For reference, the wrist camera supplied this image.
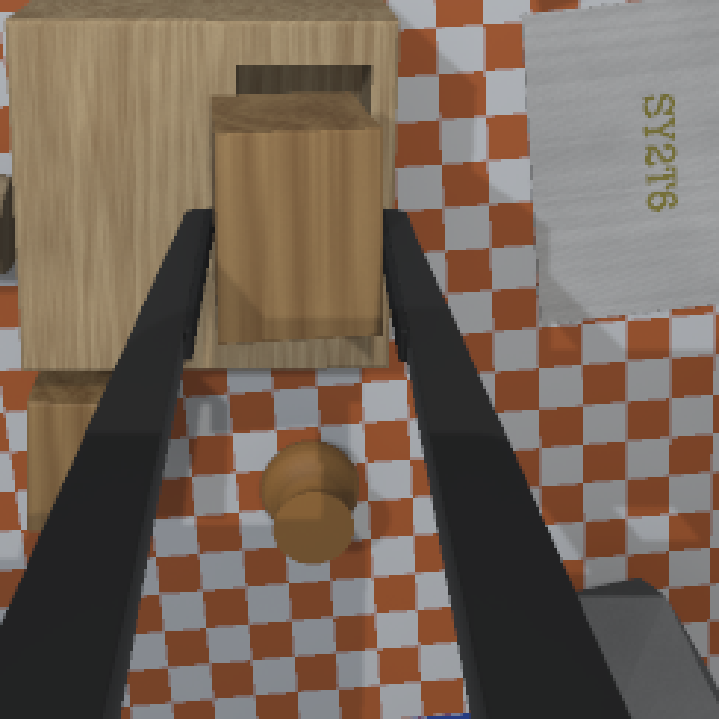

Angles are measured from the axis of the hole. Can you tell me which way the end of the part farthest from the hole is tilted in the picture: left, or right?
Right

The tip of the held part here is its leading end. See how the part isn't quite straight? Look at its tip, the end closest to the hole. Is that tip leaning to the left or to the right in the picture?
Left

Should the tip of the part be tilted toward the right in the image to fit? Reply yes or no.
yes

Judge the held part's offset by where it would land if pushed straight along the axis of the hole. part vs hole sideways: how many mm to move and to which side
5 mm, right

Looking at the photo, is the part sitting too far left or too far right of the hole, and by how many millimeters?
Too far left, 5 mm

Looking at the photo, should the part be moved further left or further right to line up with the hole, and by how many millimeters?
Further right, 5 mm

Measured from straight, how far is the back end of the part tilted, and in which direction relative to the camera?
4°, toward the camera

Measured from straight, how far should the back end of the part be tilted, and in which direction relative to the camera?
4°, away from the camera

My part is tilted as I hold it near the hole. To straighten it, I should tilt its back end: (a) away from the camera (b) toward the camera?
a
